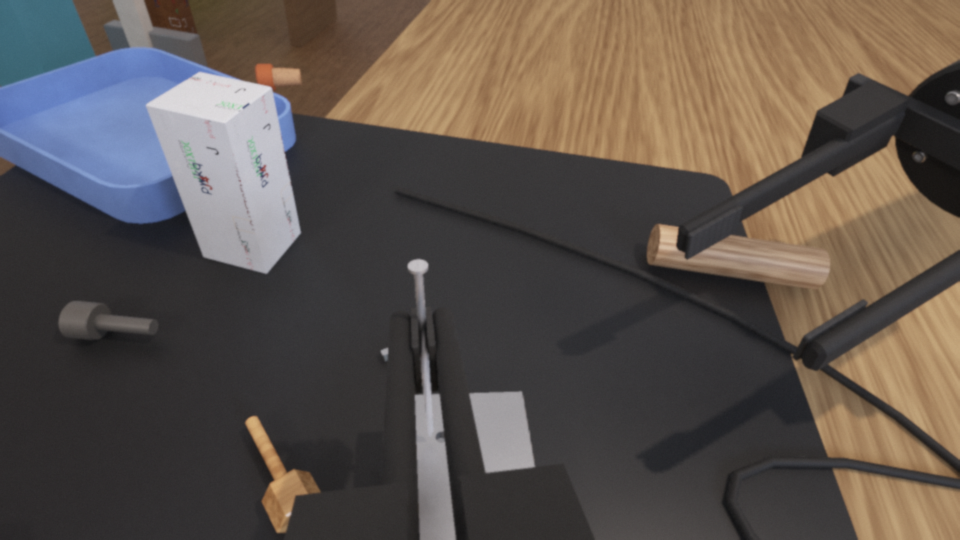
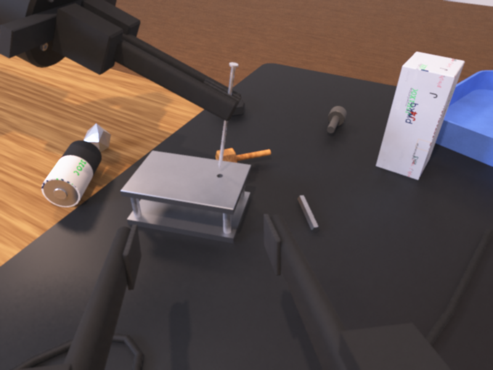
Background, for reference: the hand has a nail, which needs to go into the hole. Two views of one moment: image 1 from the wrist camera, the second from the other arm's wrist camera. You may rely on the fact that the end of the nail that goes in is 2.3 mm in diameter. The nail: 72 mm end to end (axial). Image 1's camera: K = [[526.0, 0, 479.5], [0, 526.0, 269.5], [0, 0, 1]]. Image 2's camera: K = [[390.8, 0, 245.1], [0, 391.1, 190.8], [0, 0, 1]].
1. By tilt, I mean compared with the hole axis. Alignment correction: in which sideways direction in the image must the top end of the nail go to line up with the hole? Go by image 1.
Right
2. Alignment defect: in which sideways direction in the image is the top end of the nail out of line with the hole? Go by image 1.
Left
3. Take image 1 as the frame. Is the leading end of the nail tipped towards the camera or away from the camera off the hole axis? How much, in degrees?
towards, 7°
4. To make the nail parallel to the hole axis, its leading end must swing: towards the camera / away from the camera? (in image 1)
away
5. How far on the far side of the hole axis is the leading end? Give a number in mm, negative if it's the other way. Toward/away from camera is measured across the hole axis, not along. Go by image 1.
-2
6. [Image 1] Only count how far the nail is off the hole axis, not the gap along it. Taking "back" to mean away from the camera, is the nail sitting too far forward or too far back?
too far forward
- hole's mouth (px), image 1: (441, 437)
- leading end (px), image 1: (430, 436)
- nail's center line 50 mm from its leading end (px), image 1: (422, 327)
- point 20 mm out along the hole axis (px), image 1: (443, 405)
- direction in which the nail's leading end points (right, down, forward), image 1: [-0.01, 0.80, 0.60]
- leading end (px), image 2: (219, 168)
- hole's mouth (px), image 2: (219, 175)
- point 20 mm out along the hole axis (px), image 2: (219, 150)
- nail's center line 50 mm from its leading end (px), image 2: (229, 99)
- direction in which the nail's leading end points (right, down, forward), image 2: [-0.15, 0.79, 0.59]
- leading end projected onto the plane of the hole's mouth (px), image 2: (219, 172)
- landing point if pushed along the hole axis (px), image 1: (430, 440)
